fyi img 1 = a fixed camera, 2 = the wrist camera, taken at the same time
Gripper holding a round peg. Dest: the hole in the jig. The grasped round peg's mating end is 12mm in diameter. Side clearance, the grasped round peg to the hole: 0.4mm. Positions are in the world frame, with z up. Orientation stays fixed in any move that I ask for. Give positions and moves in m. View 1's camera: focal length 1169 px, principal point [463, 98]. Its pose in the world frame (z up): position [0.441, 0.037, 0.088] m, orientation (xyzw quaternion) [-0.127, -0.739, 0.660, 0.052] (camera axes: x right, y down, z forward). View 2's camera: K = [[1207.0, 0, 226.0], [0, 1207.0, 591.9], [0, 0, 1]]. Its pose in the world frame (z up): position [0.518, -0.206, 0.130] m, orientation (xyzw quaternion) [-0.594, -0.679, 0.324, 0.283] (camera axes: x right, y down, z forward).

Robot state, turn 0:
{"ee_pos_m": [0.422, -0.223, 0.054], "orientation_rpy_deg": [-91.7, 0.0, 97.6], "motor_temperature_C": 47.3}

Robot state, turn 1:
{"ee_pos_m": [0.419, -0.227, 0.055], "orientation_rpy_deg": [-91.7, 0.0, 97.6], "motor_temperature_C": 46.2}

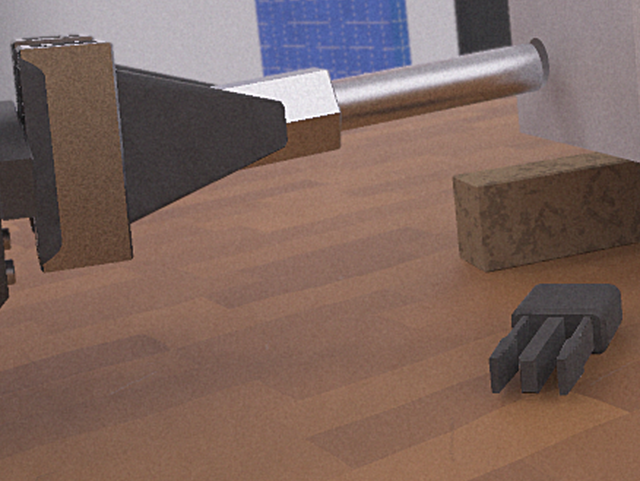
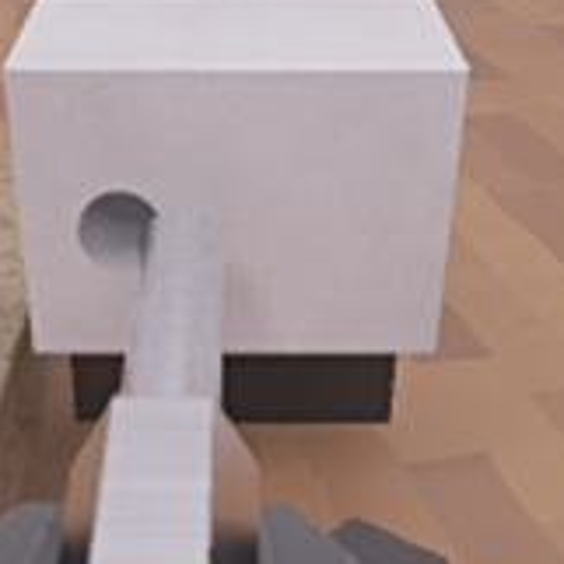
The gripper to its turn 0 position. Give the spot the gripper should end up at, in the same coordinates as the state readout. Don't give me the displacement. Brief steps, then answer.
Now at [0.419, -0.227, 0.055]
Move by [0.003, 0.004, -0.001]
x: 0.419 + 0.003 = 0.422
y: -0.227 + 0.004 = -0.223
z: 0.055 - 0.001 = 0.054
So: [0.422, -0.223, 0.054]
